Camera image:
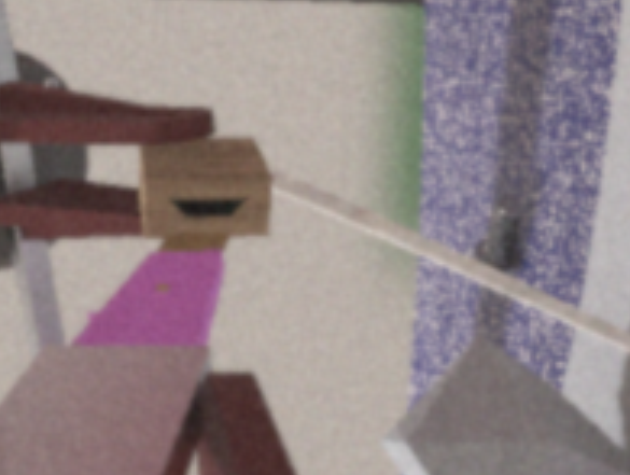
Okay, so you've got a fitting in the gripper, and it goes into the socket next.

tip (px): (200, 237)
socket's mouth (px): (208, 207)
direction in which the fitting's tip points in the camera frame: [0.26, -0.23, 0.94]
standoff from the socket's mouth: 22 mm
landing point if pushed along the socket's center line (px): (188, 189)
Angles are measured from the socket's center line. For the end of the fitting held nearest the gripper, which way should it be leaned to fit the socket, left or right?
right
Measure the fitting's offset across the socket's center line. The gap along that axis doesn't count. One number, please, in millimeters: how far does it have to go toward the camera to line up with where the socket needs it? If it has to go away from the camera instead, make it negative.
-5 mm
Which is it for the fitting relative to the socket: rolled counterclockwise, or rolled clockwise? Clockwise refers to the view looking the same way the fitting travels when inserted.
counterclockwise
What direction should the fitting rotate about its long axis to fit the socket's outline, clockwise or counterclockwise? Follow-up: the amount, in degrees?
6° clockwise
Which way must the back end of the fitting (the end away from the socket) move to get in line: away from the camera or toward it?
Away from the camera
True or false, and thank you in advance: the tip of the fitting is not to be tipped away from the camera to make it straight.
True
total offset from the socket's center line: 6 mm
